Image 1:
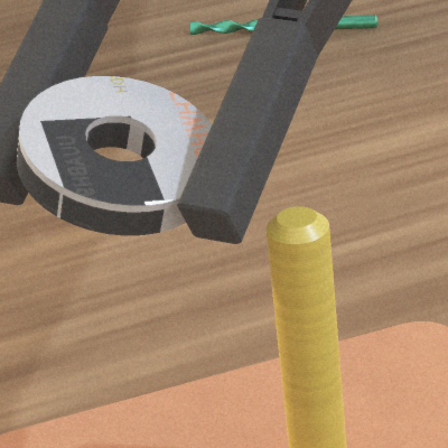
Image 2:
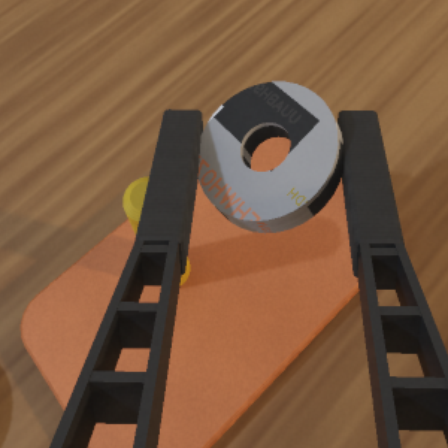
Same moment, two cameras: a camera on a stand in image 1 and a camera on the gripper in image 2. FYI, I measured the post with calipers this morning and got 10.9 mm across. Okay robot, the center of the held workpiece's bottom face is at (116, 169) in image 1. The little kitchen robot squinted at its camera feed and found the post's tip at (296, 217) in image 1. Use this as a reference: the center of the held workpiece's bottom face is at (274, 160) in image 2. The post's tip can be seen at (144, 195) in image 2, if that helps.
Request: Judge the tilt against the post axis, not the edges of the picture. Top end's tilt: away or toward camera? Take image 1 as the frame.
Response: toward
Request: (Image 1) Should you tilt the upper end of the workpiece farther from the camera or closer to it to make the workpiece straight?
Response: farther
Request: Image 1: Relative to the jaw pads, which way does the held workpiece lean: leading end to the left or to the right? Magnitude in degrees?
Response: 17.8 degrees left
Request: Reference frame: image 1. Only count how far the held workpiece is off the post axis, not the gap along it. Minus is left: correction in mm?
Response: 29 mm
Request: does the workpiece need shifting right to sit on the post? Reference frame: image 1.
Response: yes
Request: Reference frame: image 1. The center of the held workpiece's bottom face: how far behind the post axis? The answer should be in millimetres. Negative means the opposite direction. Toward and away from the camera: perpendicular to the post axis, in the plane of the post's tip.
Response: 10
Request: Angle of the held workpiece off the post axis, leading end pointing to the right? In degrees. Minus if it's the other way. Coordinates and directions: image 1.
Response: -14.0
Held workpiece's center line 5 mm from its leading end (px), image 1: (119, 147)
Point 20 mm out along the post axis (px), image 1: (287, 113)
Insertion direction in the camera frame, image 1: [0.03, 0.81, 0.59]
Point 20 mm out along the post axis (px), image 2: (131, 160)
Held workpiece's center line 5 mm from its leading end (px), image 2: (268, 150)
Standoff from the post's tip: 7 mm
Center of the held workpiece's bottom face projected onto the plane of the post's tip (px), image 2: (275, 173)
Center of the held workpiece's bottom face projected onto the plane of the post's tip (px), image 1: (122, 206)
